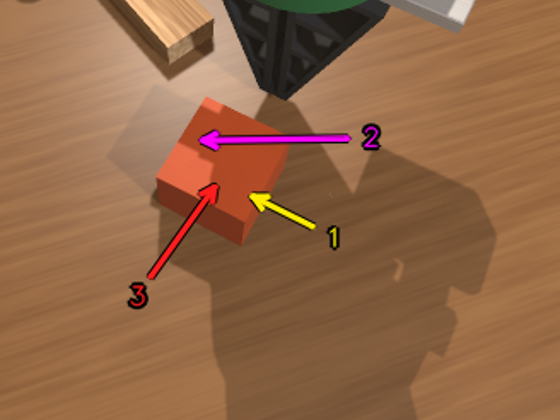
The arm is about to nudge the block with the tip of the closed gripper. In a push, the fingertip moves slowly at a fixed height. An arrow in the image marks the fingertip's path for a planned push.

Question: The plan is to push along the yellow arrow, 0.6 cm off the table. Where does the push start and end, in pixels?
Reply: From (313, 226) to (252, 196)

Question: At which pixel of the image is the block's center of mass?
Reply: (223, 172)

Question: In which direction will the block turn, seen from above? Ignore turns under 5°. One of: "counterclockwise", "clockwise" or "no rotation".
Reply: no rotation
